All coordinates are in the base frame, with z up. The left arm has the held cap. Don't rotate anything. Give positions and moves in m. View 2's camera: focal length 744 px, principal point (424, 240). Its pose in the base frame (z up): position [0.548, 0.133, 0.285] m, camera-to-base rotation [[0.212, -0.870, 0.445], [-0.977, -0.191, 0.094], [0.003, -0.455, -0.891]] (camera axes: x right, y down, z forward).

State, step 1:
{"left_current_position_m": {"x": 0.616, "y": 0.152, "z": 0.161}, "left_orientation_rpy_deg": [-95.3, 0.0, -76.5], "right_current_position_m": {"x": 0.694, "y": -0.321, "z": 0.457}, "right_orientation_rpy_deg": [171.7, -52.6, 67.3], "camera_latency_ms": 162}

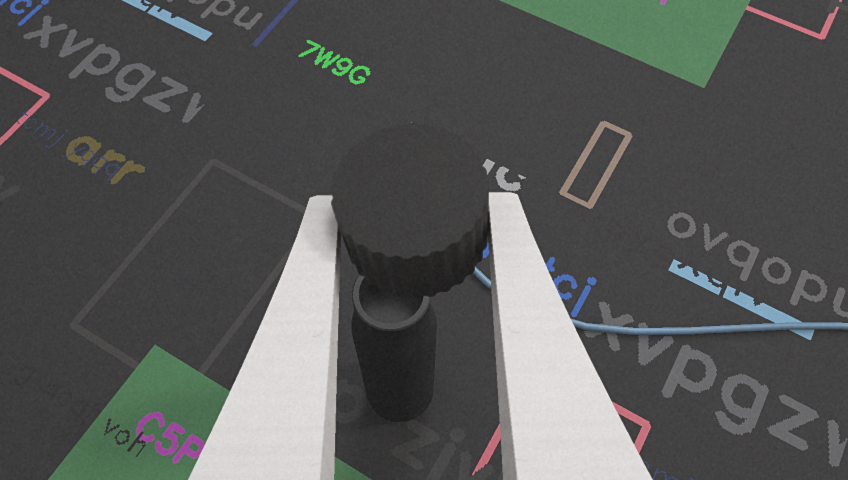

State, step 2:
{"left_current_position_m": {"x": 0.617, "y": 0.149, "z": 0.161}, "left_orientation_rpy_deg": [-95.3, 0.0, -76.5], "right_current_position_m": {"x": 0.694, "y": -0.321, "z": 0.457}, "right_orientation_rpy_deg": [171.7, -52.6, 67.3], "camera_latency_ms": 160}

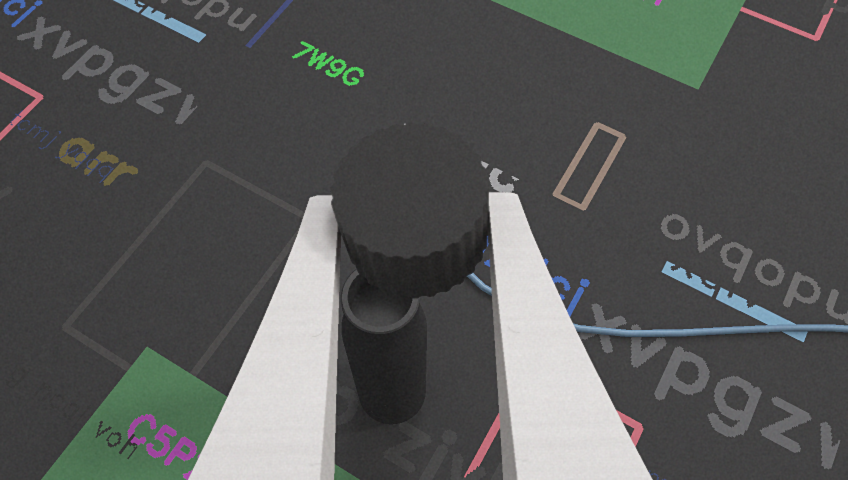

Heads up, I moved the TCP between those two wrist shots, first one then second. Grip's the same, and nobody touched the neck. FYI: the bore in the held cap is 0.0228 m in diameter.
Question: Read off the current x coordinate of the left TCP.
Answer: 0.617
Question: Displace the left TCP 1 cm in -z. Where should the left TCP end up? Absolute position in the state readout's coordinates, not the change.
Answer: {"x": 0.617, "y": 0.149, "z": 0.151}
